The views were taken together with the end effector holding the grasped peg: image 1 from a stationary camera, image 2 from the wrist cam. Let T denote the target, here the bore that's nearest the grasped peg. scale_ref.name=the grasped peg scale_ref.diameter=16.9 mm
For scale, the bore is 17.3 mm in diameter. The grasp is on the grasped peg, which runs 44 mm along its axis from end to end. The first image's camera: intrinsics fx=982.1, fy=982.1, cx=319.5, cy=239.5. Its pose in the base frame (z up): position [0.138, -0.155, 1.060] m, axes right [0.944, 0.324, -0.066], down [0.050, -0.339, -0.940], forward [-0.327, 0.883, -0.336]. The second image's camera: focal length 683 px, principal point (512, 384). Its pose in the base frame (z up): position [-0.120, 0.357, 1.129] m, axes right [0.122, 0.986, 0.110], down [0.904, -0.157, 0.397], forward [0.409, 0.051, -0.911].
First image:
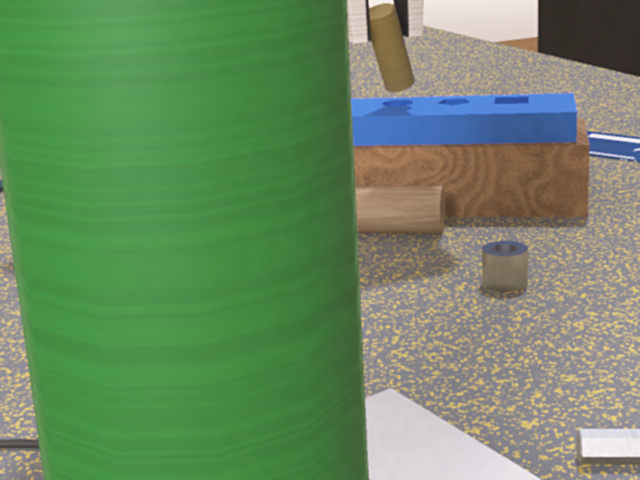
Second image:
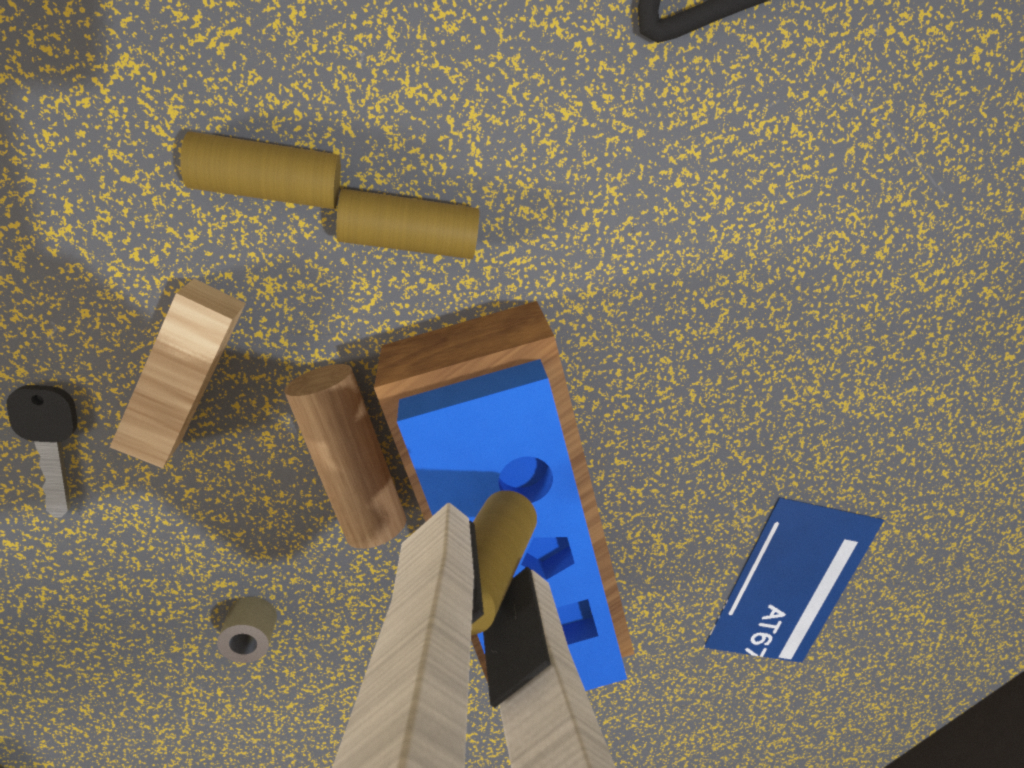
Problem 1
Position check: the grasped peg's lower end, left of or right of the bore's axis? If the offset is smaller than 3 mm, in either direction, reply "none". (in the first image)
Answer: none

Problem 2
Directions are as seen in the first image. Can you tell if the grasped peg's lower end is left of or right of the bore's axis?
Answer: right

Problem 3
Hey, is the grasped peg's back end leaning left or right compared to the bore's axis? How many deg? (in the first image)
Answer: 12 deg left

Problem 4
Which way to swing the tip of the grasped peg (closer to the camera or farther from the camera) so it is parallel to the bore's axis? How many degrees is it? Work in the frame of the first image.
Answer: 18 deg closer

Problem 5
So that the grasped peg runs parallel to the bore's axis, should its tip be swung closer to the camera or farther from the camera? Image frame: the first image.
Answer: closer

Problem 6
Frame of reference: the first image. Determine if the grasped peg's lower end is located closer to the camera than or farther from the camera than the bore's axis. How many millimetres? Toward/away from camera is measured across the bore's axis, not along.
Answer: 7.6 mm closer

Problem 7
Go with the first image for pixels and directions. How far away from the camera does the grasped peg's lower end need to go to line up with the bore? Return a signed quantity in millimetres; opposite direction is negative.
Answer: 7.6
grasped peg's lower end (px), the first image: (399, 83)
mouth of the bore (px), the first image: (397, 103)
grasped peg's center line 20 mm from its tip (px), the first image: (390, 51)
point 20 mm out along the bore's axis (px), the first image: (396, 67)
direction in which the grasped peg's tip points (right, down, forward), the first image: [0.29, 0.76, 0.58]
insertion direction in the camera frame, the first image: [0.07, 0.94, 0.34]
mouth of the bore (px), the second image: (525, 480)
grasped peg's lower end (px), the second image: (509, 515)
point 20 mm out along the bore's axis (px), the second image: (534, 517)
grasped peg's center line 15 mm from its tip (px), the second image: (495, 541)
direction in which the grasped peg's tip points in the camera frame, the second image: [0.26, -0.31, 0.91]
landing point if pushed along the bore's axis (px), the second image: (505, 493)
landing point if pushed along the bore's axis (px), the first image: (400, 105)

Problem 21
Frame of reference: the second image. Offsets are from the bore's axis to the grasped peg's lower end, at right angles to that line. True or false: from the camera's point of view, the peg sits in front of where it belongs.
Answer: False

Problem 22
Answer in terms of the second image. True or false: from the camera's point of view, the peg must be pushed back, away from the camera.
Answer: False
